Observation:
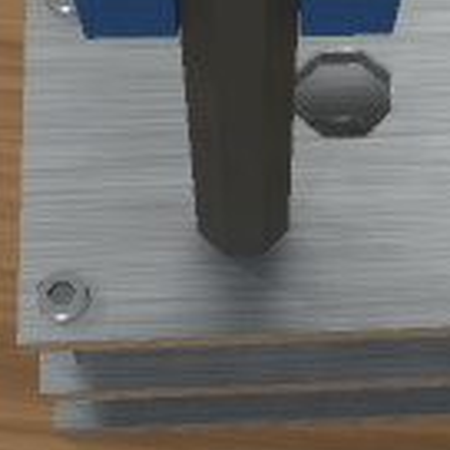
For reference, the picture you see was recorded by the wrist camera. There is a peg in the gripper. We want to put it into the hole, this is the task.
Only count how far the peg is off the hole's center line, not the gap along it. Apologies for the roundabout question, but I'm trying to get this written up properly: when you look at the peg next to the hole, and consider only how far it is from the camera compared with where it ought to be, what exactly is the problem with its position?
It's too close to the camera

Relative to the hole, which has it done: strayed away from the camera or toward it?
toward

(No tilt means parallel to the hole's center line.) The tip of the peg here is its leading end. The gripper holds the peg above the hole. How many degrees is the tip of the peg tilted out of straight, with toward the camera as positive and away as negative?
-2°

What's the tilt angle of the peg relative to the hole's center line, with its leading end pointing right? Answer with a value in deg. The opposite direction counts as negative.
-1

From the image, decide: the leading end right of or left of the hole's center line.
Left

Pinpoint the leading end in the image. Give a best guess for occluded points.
(242, 215)

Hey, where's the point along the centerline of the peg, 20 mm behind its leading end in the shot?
(241, 144)

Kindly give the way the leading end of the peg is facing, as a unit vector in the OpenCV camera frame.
[-0.01, 0.37, 0.93]

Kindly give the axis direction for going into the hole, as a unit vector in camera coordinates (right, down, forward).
[0.01, 0.40, 0.92]

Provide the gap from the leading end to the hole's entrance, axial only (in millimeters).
0

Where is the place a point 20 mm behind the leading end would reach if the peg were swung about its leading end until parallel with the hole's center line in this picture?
(237, 139)

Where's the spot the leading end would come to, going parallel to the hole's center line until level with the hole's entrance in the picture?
(243, 216)

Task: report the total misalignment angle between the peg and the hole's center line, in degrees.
2
